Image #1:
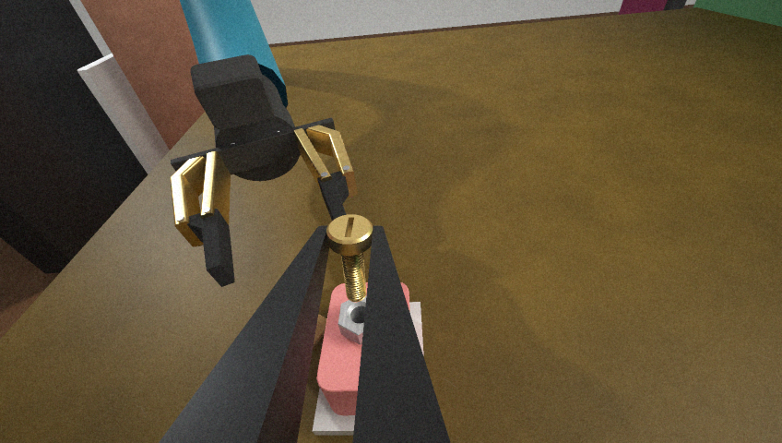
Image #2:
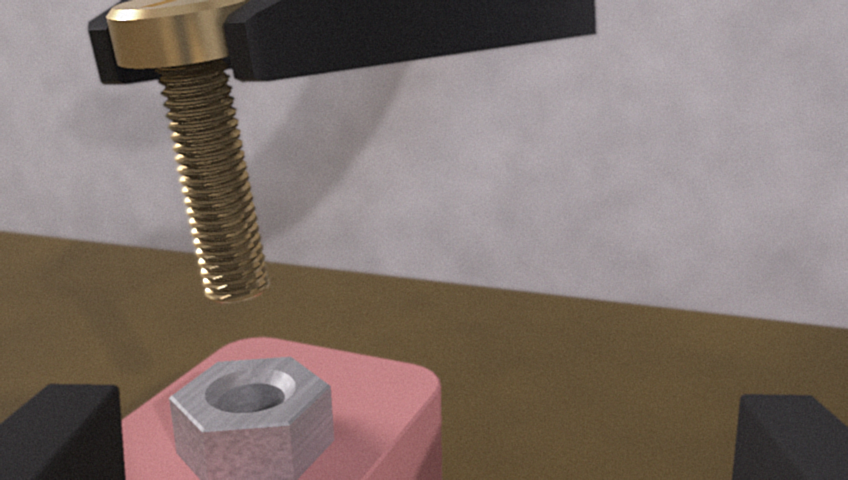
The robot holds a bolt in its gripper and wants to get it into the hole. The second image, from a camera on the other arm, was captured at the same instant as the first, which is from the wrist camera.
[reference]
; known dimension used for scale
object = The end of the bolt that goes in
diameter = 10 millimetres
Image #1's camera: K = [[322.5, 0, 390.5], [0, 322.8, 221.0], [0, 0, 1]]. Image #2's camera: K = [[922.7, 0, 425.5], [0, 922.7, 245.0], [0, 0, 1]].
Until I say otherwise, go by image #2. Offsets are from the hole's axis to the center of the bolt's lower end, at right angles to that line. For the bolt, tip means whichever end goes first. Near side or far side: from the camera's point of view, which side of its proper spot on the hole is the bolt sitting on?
Far side
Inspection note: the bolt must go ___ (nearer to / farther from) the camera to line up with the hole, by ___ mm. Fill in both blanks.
Nearer to, 0.7 mm
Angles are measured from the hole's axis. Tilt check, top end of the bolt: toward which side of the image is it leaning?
Left
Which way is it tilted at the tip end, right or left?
right
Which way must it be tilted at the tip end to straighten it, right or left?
left
